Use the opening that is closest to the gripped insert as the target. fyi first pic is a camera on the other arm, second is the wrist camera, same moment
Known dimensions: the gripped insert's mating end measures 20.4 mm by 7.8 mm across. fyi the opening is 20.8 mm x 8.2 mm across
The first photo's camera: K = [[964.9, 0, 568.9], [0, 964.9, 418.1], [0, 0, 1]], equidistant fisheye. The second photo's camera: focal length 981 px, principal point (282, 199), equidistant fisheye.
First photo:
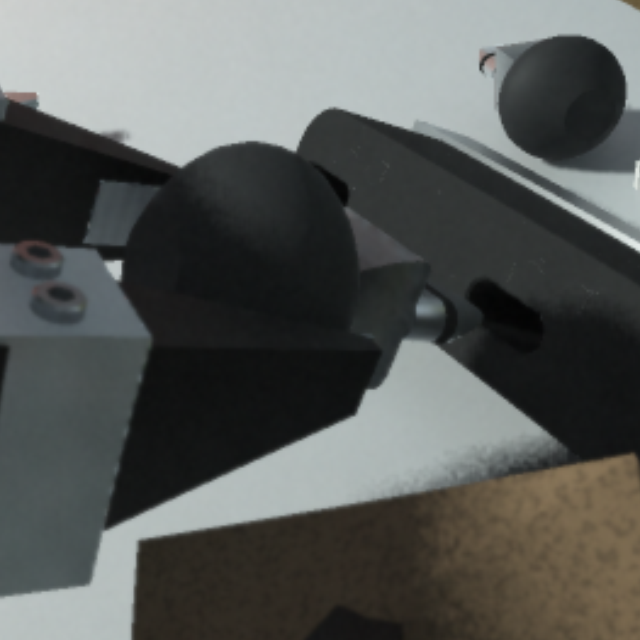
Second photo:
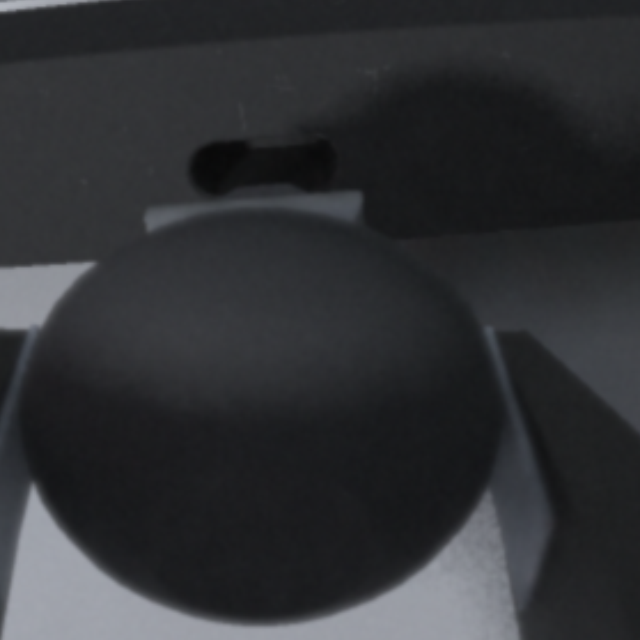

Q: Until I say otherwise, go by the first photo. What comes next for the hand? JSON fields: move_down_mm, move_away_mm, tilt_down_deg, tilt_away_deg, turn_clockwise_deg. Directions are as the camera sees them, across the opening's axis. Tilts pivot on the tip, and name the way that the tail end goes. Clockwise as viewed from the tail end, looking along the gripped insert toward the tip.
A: {"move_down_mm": -0.2, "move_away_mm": -0.1, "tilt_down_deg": 0, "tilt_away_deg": 0, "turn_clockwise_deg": 0}
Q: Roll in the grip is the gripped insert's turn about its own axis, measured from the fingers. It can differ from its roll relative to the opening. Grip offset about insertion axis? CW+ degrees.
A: -5°
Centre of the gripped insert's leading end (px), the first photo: (466, 311)
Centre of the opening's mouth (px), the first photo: (502, 315)
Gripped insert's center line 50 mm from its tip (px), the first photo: (229, 278)
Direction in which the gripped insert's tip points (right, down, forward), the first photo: [0.61, 0.02, 0.79]
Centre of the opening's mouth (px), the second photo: (264, 167)
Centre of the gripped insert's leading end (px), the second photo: (263, 197)
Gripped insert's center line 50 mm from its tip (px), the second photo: (260, 438)
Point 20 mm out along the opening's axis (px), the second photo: (263, 231)
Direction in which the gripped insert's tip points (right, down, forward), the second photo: [-0.01, -0.42, 0.91]
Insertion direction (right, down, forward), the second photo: [-0.01, -0.42, 0.91]
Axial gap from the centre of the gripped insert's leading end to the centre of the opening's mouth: 9.8 mm
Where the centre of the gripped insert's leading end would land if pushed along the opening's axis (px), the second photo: (264, 168)
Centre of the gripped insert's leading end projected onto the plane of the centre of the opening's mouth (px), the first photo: (502, 316)
